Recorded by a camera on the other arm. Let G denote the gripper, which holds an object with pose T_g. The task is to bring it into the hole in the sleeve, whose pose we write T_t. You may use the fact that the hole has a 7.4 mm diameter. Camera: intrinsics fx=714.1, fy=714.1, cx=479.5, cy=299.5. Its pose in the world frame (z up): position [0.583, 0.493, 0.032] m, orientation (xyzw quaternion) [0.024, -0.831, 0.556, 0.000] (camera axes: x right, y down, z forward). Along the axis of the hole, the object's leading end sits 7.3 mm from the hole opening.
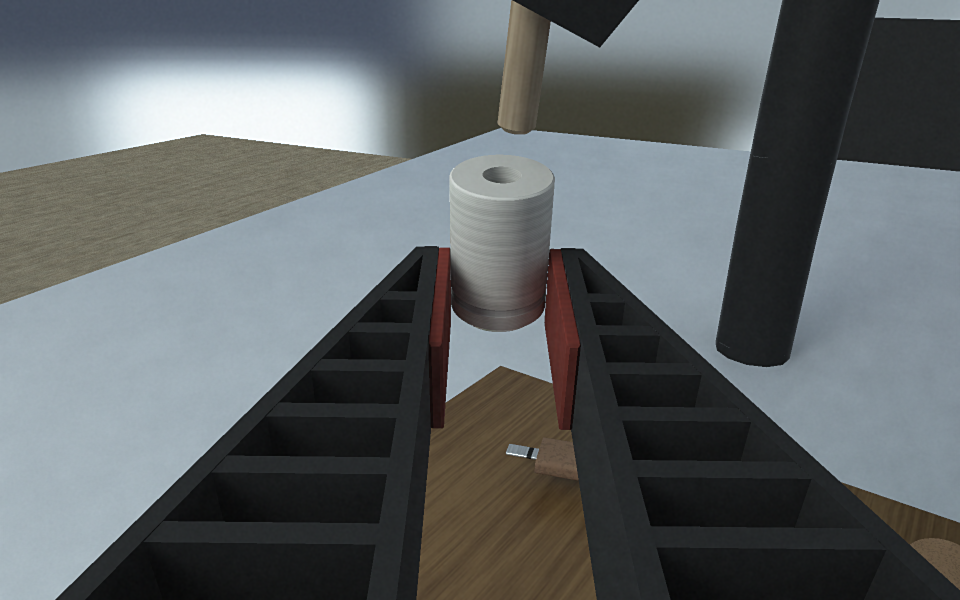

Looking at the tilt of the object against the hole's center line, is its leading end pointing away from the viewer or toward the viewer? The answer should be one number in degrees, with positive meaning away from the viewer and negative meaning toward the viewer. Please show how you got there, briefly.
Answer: If it were straight, the object would be seen about 69° from end-on
It's seen about 71° from end-on
Its back end leans 71 - 69 = 2° away from the viewer, so its leading end points toward the viewer
Final answer: -2
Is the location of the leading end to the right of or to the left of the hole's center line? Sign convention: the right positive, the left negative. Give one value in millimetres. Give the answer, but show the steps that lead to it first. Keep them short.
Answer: Leading end at (515, 129), hole at (502, 174)
Gap along the axis ≈ 7.3 mm
Pushed straight in, it lands at (514, 166)
Its miss has a component of 11.8 px to the right
Scale that way ≈ 5.26 px/mm
Offset = 11.8 / 5.26 = 2.2 mm
Final answer: +2.2
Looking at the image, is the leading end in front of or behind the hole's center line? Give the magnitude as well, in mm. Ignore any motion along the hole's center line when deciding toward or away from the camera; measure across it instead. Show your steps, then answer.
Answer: Leading end at (515, 129), hole at (502, 174)
Gap along the axis ≈ 7.3 mm
Pushed straight in, it lands at (514, 166)
Its miss has a component of 8.9 px away from the viewer
Scale that way ≈ 2.19 px/mm
Offset = 8.9 / 2.19 = 4.1 mm
Final answer: 4.1 mm behind
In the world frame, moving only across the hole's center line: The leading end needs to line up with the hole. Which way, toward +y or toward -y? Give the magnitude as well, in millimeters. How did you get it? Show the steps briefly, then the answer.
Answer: Move to the right ≈ -2.2 mm, along [-1.00, 0.00, 0.00]
Move away from the viewer ≈ -4.0 mm, along [0.00, -0.98, 0.21]
y: -2.2 × 0.0 + -4.0 × -0.98 = 3.9 mm
Final answer: 3.9 mm +y
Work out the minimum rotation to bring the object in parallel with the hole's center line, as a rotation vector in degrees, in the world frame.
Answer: [-2, 5, -1]
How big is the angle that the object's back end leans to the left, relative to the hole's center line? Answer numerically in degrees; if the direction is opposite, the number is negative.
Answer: -5
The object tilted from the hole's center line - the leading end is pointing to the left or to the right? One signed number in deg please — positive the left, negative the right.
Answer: +5
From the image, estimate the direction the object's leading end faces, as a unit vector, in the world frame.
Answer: [0.08, -0.18, -0.98]
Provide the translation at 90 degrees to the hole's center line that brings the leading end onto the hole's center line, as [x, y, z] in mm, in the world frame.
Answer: [2.3, 3.9, -0.9]
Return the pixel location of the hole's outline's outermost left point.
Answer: (482, 174)
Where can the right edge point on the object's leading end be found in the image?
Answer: (529, 131)
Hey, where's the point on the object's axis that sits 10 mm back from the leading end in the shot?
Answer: (522, 76)
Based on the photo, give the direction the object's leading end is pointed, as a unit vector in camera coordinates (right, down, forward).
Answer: [-0.10, 0.84, 0.54]
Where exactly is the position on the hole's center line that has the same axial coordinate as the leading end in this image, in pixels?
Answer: (503, 137)
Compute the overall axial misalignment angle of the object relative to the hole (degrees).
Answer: 5
